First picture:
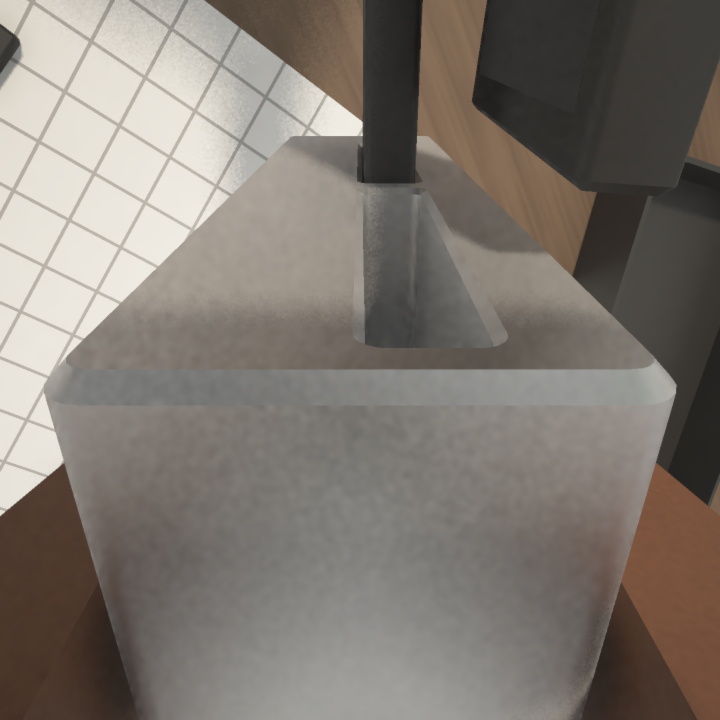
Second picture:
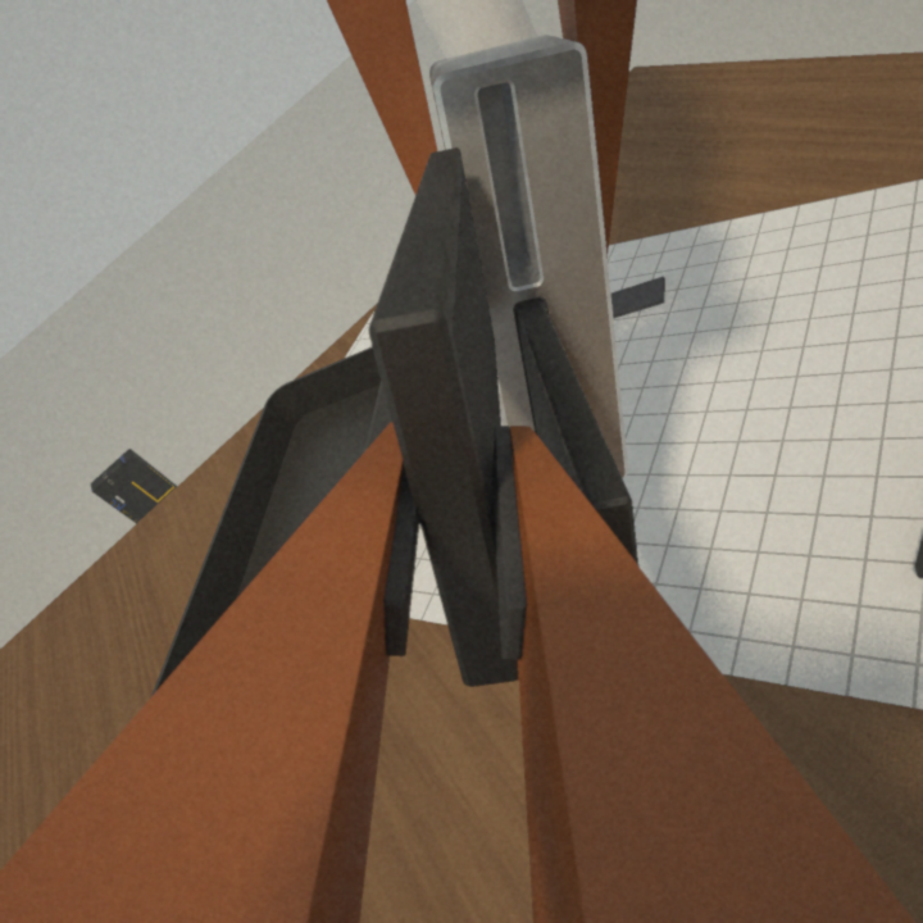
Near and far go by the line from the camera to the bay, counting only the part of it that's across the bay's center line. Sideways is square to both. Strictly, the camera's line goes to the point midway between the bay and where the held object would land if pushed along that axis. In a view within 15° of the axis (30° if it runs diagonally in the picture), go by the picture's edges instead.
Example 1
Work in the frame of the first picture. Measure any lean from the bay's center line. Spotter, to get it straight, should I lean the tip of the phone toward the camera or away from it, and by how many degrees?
Toward the camera, 3°
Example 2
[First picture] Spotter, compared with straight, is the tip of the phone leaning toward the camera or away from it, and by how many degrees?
Away from the camera, 3°
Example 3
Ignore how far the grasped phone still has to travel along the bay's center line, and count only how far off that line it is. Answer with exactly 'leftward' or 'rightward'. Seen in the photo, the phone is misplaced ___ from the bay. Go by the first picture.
rightward
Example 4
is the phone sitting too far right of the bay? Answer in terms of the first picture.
yes
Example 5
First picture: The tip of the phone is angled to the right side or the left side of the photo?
It is angled to the left side.
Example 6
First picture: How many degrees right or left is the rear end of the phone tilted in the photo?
4° right.
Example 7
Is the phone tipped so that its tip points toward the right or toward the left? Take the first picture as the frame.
Its tip points toward the left.
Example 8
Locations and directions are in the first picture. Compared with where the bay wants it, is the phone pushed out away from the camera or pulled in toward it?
Pushed out
